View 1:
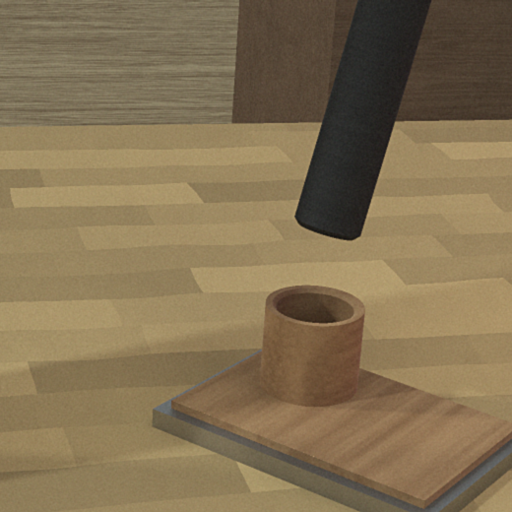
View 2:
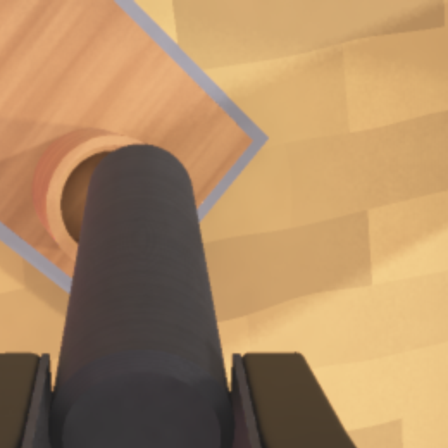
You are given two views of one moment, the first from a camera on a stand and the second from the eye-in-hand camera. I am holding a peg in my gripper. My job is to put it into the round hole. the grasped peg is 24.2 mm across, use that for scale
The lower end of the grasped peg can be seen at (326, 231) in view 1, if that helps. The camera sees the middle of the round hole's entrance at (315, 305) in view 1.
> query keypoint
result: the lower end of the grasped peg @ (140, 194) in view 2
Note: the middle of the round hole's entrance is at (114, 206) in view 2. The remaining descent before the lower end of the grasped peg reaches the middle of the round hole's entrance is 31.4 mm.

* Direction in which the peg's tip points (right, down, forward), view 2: [-0.02, -0.52, 0.85]
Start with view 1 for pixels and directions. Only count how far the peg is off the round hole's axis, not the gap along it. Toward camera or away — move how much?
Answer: 6.9 mm away from the camera.
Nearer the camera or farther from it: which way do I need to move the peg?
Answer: Farther from it.
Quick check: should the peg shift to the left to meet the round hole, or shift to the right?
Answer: It should shift to the left.
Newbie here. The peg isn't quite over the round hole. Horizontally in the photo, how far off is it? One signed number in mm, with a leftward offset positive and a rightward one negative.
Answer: -1.5 mm
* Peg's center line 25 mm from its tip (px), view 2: (140, 232)
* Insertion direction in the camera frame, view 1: [-0.09, 0.92, 0.38]
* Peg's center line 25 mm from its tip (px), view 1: (346, 163)
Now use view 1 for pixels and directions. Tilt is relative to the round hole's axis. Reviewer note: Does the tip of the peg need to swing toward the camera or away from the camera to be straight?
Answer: The tip needs to swing 13° away from the camera.
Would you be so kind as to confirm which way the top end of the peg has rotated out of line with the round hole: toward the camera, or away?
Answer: Away
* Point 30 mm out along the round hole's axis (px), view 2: (140, 224)
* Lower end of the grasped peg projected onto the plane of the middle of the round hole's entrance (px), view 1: (318, 313)
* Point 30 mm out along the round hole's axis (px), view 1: (322, 227)
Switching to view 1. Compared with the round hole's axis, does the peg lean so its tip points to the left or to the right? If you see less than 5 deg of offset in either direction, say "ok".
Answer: Left
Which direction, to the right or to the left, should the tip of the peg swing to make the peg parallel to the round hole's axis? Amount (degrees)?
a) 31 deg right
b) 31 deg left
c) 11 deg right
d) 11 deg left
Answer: c
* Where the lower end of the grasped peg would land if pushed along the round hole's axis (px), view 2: (112, 179)
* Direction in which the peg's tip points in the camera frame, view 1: [-0.28, 0.95, 0.16]
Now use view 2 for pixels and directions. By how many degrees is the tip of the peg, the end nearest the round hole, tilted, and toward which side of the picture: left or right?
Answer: 13° to the right
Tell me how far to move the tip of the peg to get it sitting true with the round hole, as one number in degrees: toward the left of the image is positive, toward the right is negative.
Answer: 13°
